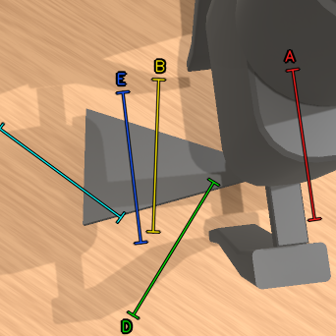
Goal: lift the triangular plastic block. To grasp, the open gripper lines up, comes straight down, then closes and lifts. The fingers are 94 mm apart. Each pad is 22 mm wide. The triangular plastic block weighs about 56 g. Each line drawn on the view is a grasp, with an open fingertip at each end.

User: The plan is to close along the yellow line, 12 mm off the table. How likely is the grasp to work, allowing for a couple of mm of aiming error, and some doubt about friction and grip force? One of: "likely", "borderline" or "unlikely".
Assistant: likely
